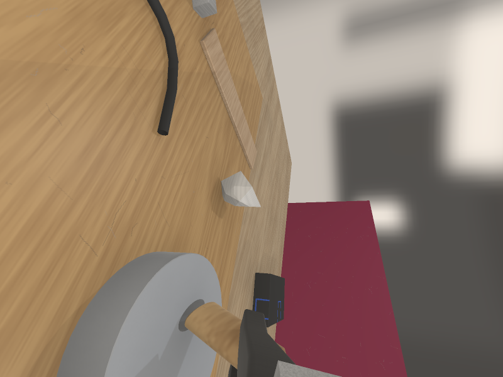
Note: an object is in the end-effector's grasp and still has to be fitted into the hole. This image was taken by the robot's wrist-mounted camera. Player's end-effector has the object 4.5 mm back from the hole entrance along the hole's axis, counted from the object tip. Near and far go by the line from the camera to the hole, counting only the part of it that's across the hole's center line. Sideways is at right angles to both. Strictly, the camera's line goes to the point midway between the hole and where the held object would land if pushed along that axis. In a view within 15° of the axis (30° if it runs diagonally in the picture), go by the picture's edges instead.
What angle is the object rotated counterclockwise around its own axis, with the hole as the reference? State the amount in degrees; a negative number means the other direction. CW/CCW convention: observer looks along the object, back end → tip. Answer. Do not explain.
-5
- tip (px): [200, 313]
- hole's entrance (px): [192, 314]
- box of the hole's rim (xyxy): [178, 299, 204, 331]
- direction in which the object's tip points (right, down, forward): [-0.82, -0.21, 0.53]
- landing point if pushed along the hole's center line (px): [193, 312]
